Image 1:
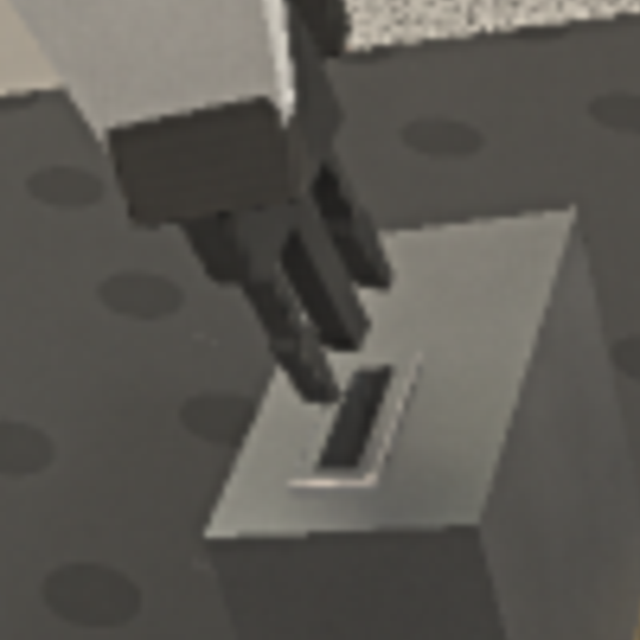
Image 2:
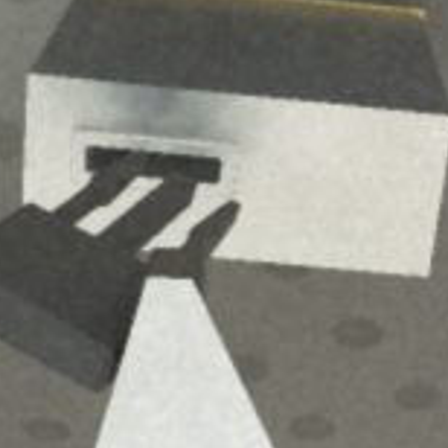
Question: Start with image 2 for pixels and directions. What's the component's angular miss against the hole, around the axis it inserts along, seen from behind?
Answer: 14 degrees clockwise

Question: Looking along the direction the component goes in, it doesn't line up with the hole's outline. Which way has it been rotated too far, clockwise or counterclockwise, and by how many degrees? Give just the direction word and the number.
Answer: clockwise 14

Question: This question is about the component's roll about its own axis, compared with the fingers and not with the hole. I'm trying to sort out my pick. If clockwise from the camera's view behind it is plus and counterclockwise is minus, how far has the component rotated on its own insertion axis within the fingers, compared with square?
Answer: 19°

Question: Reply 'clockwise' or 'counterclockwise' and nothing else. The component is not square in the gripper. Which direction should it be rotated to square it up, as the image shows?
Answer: counterclockwise

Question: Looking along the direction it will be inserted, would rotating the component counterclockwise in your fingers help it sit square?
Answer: Yes

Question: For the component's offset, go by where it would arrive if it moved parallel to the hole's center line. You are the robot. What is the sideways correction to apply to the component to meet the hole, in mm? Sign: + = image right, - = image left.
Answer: -5.7 mm

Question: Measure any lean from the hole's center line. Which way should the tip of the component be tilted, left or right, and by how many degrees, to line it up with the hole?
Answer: Left, 20 degrees

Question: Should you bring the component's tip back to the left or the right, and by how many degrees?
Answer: The left, 20°
